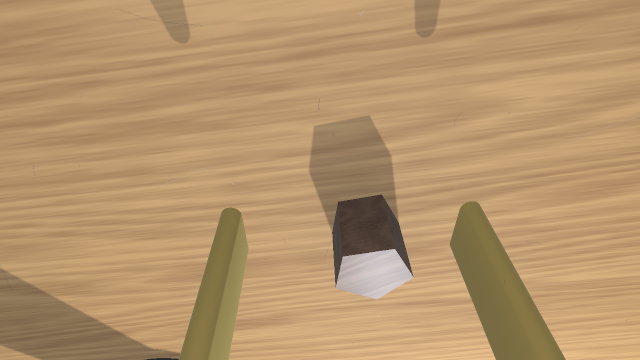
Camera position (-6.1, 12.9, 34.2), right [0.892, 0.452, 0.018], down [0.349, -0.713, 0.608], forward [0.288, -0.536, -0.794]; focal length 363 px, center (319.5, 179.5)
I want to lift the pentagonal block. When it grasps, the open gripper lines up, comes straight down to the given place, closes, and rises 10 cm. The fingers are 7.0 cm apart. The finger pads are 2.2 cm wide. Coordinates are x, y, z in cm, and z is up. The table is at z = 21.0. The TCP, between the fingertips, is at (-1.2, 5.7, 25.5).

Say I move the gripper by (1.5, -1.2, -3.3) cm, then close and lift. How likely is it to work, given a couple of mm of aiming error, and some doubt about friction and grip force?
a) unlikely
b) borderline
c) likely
b

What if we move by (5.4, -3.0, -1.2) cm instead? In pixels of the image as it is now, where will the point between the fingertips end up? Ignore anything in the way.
(418, 288)
